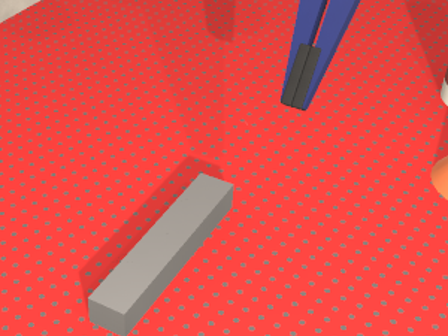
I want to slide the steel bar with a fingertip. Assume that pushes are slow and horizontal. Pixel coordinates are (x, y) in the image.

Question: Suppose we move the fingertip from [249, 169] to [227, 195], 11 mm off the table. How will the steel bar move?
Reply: It slides along with almost no turn.
